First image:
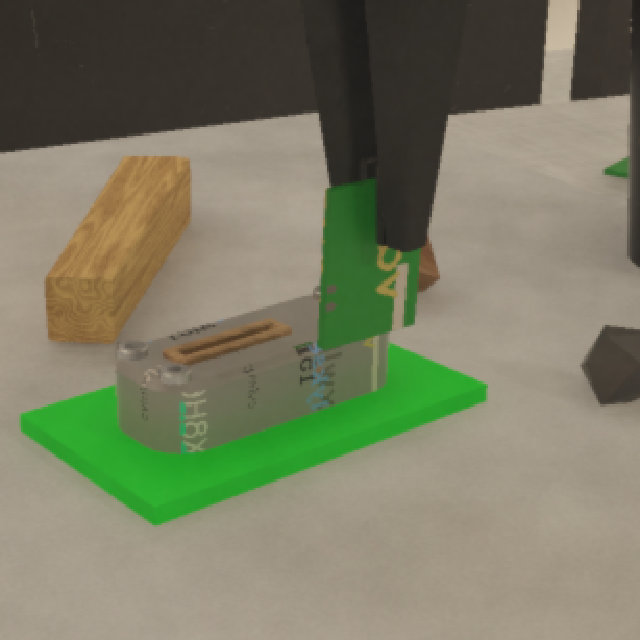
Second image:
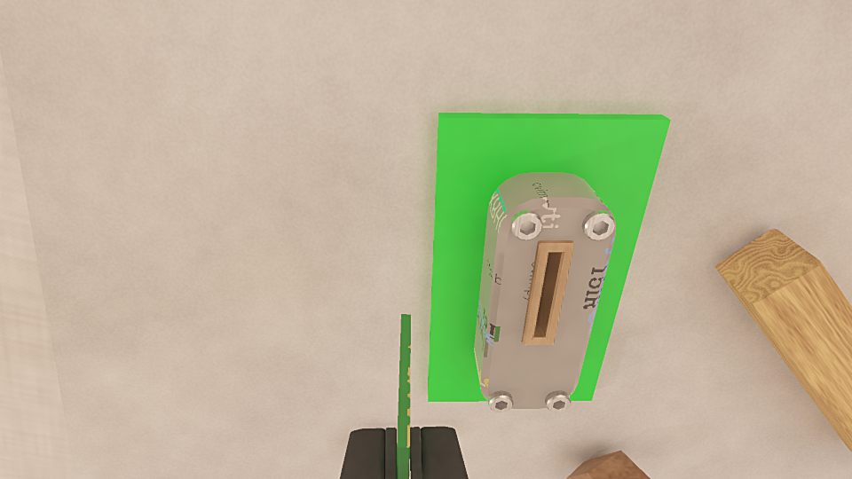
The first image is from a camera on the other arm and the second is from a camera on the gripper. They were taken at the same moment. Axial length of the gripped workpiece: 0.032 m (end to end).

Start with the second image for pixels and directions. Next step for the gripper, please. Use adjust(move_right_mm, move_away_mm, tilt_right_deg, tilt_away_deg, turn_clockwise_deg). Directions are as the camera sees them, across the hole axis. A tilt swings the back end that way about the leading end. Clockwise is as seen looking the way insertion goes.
adjust(34.5, -1.3, 1, -1, 0)
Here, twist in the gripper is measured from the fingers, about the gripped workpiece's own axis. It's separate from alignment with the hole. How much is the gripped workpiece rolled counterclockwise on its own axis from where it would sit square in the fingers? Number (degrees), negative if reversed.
-1.1
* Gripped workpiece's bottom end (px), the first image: (366, 336)
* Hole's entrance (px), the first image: (228, 338)
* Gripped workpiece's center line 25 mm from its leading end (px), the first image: (374, 215)
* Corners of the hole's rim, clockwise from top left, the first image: (177, 350), (268, 322), (277, 326), (185, 354)
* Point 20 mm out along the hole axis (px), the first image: (227, 250)
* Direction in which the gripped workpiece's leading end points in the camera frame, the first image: [0.00, 0.92, 0.40]
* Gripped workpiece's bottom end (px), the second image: (405, 354)
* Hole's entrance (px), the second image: (547, 298)
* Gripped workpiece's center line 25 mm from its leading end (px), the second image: (403, 453)
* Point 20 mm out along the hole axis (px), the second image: (573, 359)
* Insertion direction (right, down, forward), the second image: [-0.02, -0.50, 0.87]
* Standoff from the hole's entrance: 8.8 mm
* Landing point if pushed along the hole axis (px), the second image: (405, 328)
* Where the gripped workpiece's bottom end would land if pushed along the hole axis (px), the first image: (365, 376)
